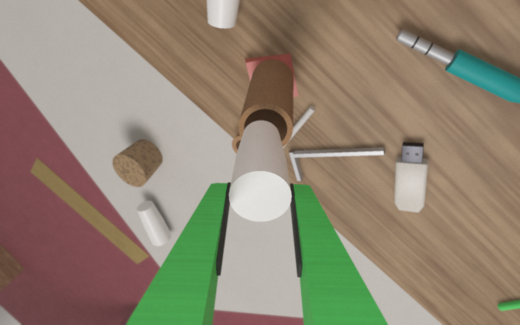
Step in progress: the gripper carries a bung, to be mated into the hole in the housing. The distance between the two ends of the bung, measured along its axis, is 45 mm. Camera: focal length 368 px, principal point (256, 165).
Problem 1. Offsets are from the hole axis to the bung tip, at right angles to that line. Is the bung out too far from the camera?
No
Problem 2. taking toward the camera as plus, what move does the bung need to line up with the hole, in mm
-3.3 mm
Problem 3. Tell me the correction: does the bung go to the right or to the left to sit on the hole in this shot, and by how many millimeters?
To the right, 1.5 millimeters
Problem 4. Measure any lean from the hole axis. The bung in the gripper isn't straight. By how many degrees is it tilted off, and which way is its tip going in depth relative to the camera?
2°, tip away from the camera
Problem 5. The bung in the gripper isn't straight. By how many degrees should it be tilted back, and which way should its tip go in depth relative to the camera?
2°, tip toward the camera
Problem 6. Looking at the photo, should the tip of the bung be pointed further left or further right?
It should be pointed further right.
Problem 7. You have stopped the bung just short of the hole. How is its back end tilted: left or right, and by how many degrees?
Right, 4°
